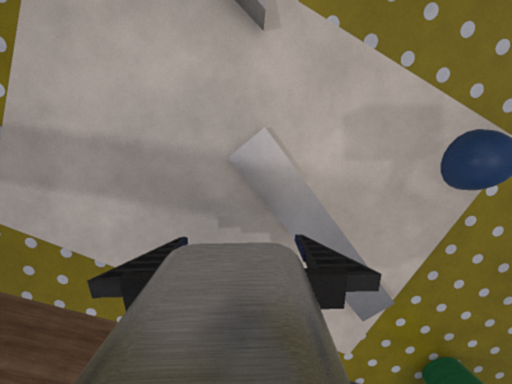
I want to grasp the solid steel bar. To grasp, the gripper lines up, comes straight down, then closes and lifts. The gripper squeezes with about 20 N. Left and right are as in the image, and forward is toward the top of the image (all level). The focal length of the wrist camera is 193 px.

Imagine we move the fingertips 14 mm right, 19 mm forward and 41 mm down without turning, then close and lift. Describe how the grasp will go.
A finger hits the solid steel bar on the way in.
